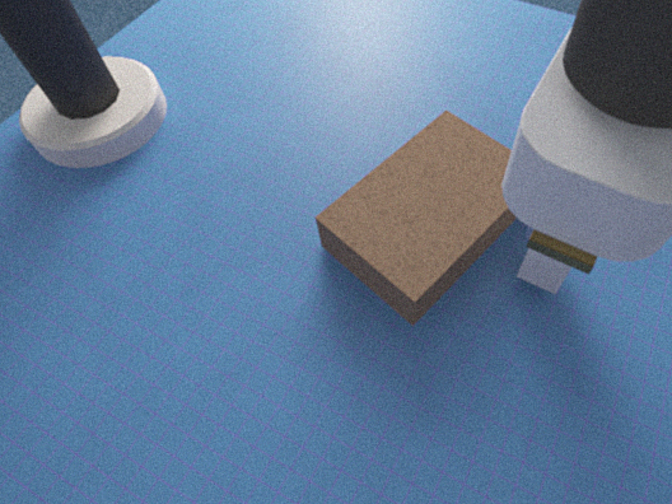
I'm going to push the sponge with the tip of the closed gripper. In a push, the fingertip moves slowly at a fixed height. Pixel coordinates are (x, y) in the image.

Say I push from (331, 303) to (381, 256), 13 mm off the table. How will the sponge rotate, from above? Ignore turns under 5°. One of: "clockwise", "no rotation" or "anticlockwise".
no rotation
